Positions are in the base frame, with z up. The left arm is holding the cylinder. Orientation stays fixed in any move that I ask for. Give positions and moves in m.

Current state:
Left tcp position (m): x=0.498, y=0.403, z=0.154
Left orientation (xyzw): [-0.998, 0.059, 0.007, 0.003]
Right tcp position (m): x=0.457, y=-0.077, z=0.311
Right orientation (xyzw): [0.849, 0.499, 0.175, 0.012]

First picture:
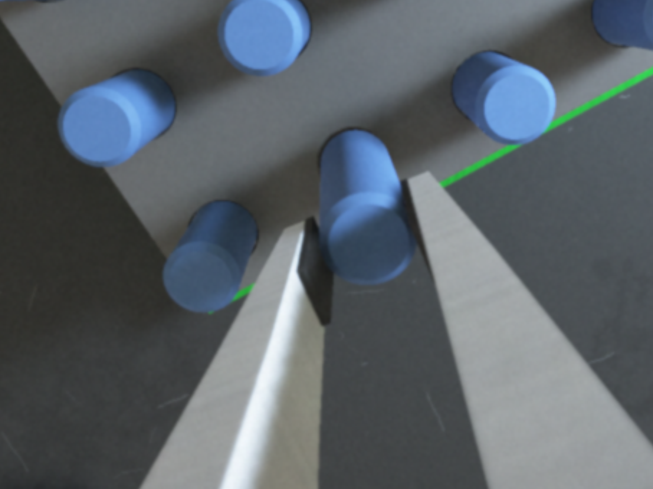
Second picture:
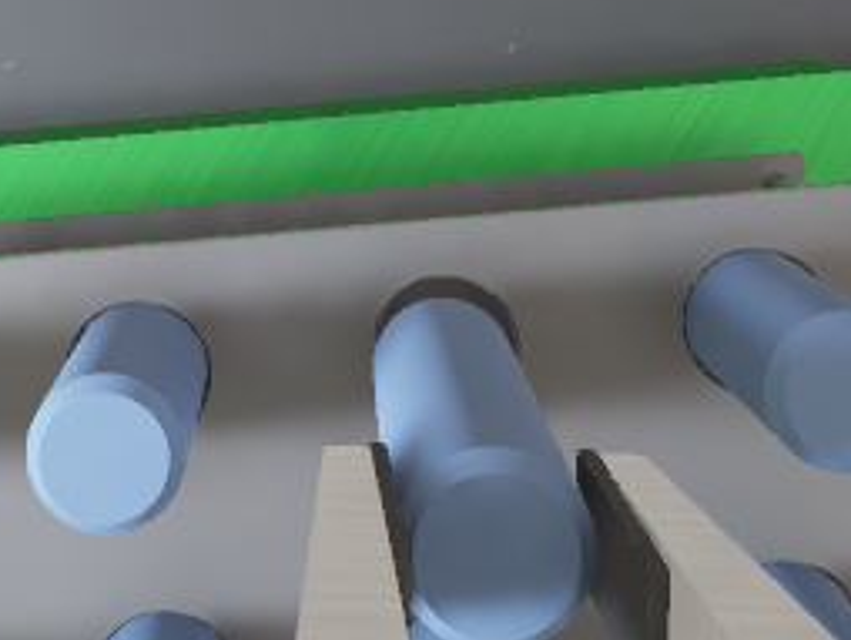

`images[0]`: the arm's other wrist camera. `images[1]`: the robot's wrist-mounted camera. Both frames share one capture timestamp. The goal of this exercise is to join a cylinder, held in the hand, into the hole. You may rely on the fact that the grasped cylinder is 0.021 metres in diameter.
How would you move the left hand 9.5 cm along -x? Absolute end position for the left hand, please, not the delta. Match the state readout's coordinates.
x=0.403, y=0.403, z=0.154
